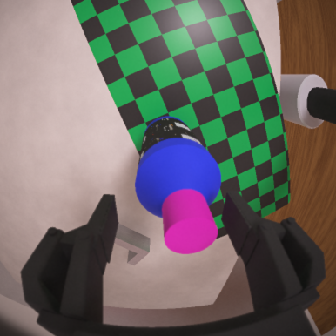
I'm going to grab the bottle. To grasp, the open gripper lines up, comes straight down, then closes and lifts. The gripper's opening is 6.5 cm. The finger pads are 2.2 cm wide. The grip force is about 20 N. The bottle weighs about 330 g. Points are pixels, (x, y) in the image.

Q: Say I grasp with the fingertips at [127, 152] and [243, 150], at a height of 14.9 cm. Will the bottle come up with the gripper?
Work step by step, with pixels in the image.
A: Way in: clear.
Between the pads: nothing. They close 1.3 cm to the side of it.
Answer: No
